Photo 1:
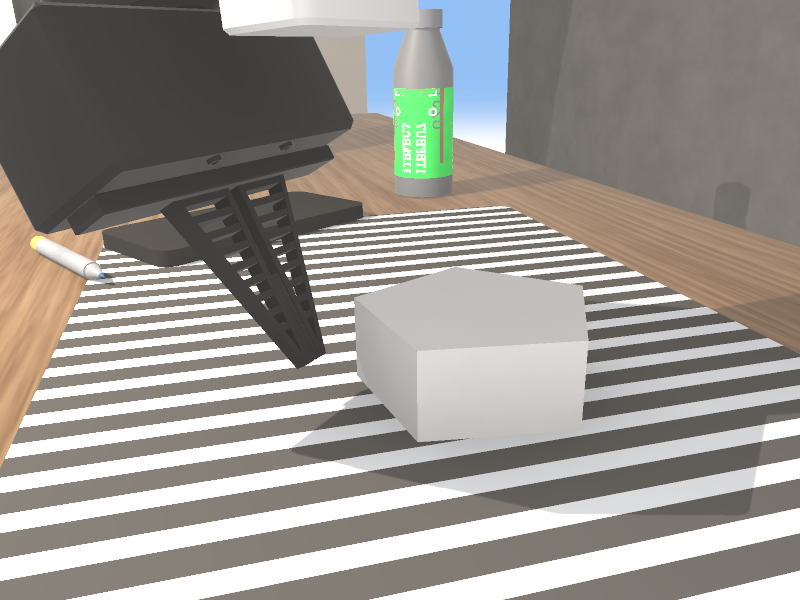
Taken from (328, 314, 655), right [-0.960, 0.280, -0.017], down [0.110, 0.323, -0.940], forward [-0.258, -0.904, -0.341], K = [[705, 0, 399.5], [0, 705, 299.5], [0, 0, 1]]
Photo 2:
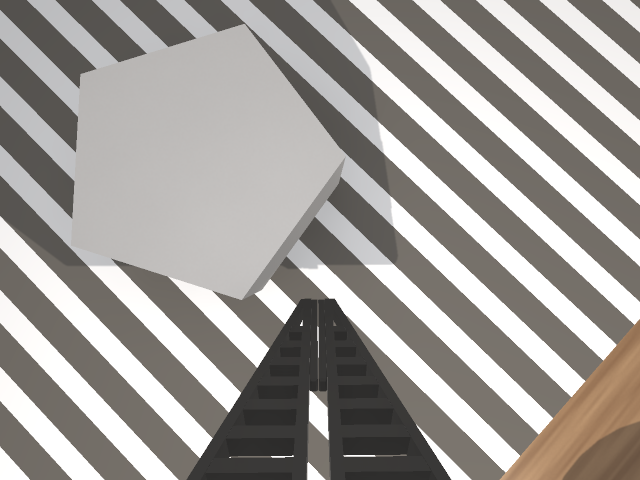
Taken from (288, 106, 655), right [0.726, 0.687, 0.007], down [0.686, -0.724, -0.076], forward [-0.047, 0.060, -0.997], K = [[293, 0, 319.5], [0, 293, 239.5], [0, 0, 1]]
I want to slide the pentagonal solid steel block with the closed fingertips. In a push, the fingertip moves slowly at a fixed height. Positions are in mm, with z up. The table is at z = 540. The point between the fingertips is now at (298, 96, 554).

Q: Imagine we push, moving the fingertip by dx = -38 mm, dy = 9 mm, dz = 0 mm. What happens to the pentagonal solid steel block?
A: It slides along with almost no turn.
